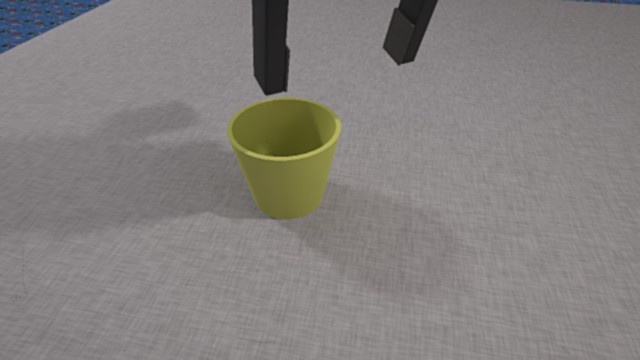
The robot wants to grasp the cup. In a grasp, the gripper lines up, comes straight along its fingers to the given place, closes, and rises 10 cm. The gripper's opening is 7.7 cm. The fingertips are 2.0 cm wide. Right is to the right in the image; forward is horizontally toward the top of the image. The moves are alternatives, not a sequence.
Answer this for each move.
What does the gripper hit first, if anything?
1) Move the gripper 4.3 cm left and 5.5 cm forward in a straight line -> Nothing
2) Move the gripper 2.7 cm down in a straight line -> Nothing
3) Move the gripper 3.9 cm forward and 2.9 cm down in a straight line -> Nothing
